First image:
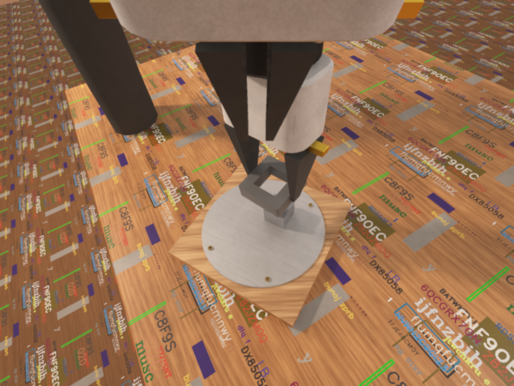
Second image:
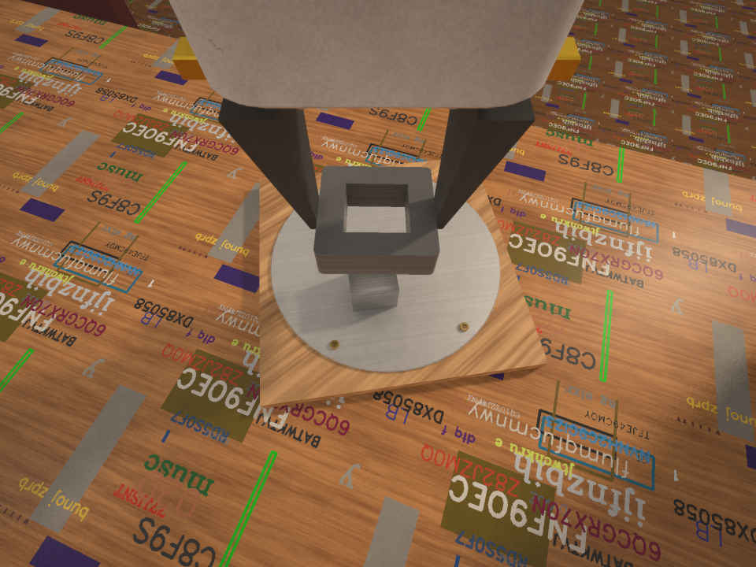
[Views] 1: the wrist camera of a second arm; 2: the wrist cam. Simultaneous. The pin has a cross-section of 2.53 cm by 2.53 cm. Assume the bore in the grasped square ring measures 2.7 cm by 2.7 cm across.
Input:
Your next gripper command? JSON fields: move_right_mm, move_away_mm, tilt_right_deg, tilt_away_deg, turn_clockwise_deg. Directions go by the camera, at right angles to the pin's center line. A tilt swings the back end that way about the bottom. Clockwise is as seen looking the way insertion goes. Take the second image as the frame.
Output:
{"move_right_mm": -2.0, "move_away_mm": -4.2, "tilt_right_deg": -1, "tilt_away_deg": -4, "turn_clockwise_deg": -8}
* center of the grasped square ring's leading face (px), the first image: [273, 188]
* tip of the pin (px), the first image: [278, 205]
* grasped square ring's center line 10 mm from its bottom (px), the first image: [272, 183]
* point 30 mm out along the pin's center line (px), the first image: [277, 188]
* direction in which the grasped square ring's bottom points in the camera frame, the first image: [0.14, 0.58, 0.81]
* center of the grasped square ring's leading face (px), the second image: [376, 229]
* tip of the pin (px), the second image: [371, 271]
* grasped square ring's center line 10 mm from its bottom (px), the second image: [376, 213]
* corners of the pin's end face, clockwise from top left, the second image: [345, 254], [391, 249], [399, 289], [351, 296]
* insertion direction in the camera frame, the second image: [-0.01, 0.43, 0.90]
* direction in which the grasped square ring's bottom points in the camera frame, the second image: [-0.02, 0.49, 0.87]
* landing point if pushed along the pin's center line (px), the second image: [375, 264]
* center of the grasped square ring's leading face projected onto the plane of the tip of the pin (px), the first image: [275, 207]

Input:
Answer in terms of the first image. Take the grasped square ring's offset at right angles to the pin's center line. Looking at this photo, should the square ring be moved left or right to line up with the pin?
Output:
It should be moved right.

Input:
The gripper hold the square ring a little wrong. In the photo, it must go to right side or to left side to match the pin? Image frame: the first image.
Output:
Right side

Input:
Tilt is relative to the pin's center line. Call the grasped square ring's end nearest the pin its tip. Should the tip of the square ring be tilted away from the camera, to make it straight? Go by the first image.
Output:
No

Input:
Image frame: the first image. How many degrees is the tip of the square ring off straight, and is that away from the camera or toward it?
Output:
3°, away from the camera
